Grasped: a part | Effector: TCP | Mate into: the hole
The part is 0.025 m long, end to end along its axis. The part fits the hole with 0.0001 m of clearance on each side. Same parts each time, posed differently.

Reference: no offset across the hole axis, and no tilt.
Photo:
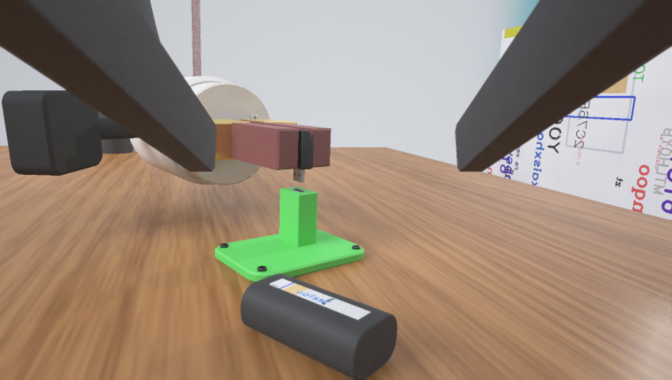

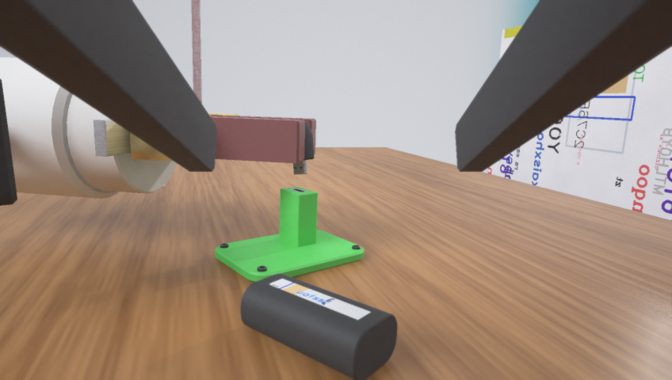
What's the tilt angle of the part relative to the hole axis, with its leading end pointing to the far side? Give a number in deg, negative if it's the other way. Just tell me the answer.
-9

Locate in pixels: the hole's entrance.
x=298, y=190

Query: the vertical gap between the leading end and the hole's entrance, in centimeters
0.86

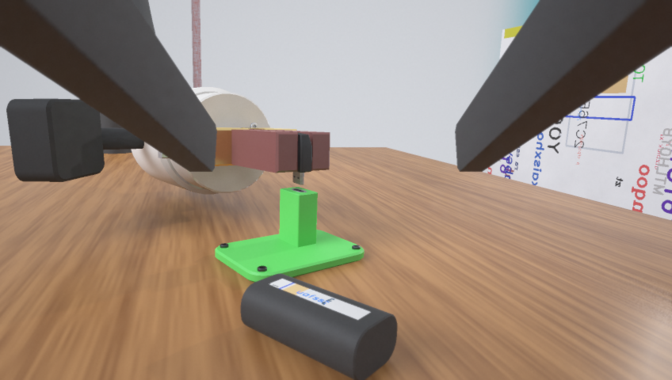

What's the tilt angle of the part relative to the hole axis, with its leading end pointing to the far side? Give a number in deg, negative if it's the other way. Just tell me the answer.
2

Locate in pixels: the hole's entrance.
x=298, y=190

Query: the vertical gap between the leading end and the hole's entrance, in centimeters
0.30

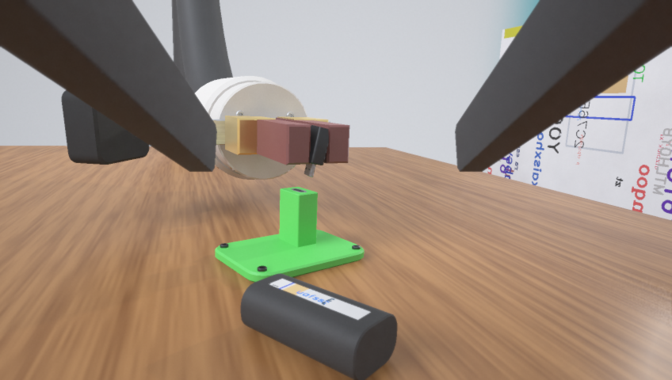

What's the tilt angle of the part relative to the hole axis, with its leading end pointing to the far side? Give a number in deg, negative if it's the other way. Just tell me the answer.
-3

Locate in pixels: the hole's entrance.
x=298, y=190

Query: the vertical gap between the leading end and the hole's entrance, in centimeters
0.72

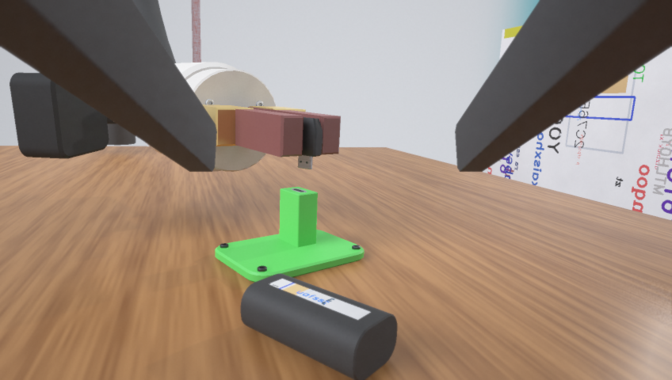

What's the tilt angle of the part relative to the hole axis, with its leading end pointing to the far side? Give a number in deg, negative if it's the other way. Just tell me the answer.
0

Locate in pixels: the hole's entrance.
x=298, y=190

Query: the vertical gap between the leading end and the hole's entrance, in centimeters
1.11

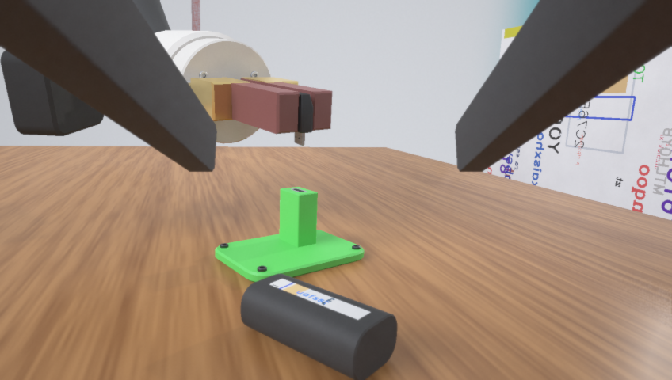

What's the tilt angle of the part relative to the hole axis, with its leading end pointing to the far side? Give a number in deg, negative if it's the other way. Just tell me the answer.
7

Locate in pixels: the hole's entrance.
x=298, y=190

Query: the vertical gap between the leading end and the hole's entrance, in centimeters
2.29

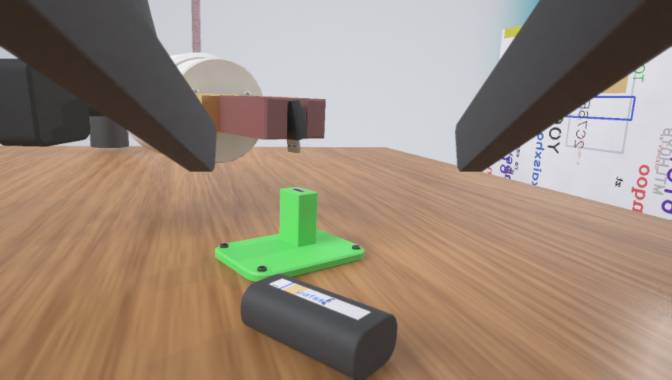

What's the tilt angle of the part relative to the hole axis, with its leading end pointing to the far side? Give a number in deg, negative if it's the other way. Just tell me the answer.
6

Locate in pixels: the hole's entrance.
x=298, y=190

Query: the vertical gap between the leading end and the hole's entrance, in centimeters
1.96
